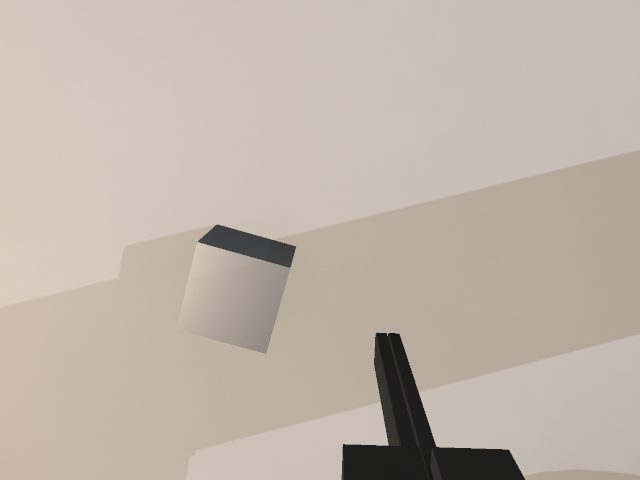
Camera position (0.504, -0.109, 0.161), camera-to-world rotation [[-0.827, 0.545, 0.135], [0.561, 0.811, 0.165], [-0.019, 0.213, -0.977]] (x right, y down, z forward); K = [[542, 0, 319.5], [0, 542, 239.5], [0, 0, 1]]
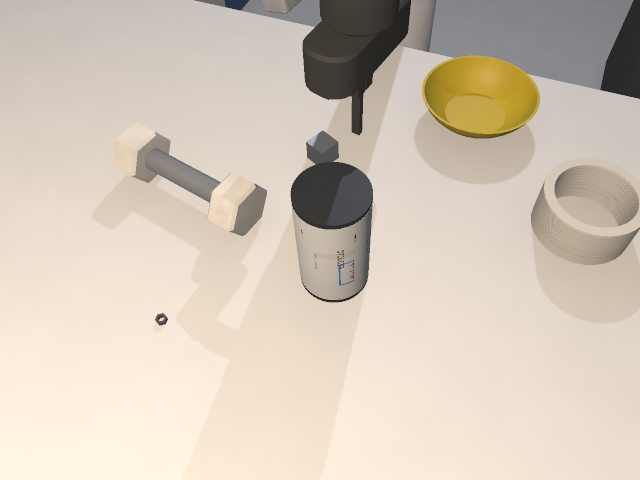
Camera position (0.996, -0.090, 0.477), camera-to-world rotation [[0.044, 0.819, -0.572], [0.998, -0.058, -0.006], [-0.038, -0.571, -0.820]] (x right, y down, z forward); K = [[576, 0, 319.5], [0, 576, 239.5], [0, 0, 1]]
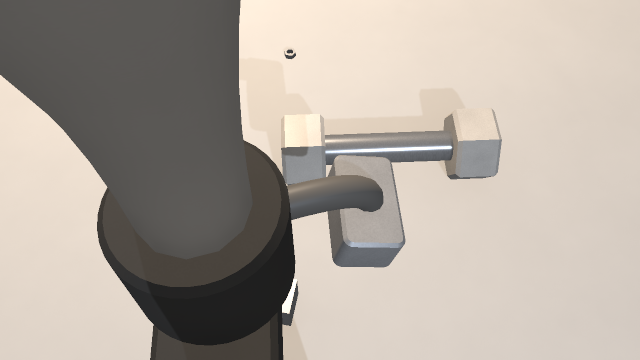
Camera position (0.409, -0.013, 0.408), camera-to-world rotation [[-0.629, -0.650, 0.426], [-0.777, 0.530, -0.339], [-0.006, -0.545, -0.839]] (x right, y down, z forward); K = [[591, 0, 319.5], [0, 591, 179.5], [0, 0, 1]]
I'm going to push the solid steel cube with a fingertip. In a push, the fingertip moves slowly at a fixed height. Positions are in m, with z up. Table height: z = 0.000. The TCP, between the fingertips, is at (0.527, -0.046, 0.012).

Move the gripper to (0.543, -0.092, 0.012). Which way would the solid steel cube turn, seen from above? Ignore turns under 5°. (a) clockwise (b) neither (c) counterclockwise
c
